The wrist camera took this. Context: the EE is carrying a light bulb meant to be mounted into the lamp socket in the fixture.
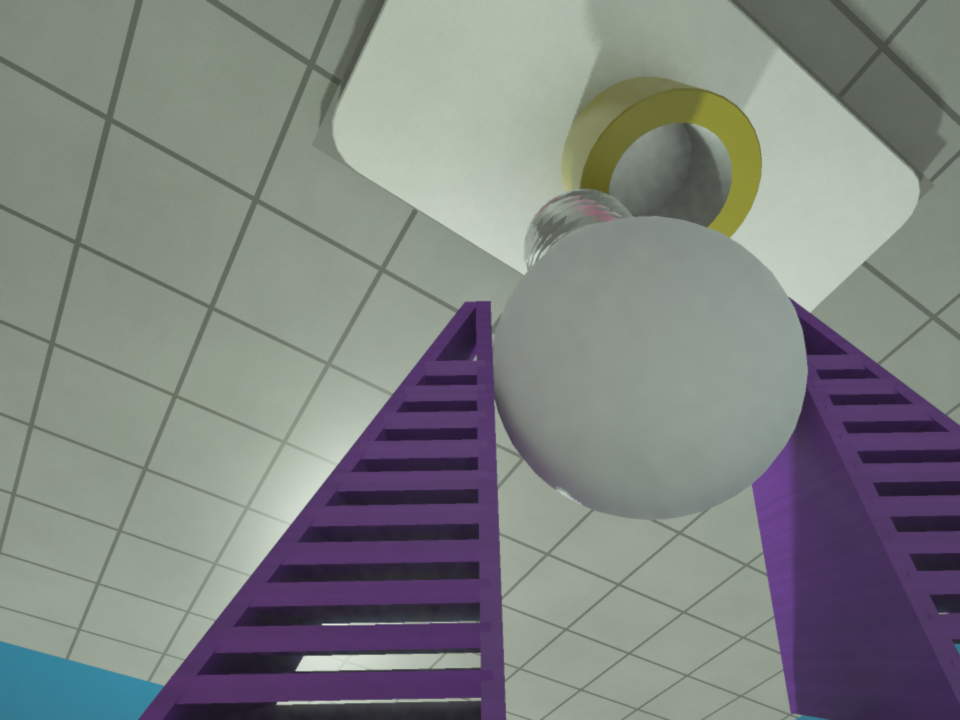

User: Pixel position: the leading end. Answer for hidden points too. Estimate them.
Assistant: (578, 243)

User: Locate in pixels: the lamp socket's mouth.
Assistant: (669, 188)

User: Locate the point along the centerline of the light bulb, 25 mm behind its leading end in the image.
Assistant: (599, 287)

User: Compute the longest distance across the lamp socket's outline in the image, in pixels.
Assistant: 135

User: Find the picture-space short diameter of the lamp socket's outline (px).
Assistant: 112

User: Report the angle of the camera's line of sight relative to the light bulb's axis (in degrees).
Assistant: 22

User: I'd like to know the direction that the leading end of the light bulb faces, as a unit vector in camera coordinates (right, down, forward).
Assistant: [-0.01, -0.52, 0.85]

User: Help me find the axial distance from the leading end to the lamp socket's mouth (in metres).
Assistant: 0.002

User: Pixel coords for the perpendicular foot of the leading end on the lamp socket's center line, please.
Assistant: (672, 190)

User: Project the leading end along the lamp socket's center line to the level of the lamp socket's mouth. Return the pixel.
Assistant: (577, 240)

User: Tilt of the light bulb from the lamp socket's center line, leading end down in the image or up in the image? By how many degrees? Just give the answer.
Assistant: 0 degrees

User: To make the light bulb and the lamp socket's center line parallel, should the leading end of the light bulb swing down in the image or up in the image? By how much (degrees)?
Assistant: 0 degrees

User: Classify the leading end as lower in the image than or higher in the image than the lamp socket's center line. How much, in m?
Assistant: 0.012 m lower

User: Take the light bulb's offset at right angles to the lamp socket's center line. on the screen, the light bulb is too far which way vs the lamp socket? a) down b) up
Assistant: a
